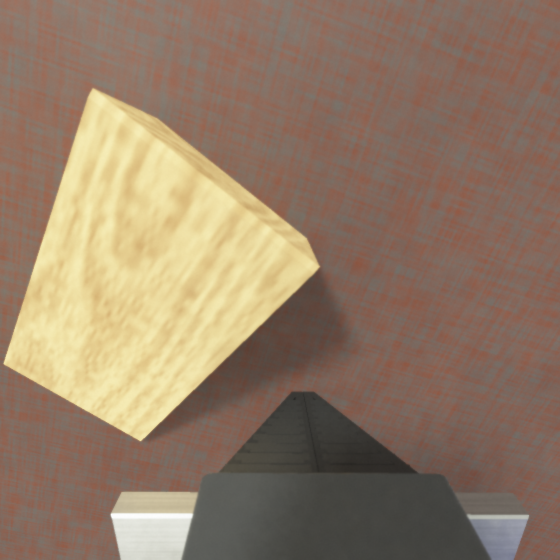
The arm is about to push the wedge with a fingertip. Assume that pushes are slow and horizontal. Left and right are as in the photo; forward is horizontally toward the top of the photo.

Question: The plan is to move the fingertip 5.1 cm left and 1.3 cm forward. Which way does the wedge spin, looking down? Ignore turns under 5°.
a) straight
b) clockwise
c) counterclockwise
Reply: b
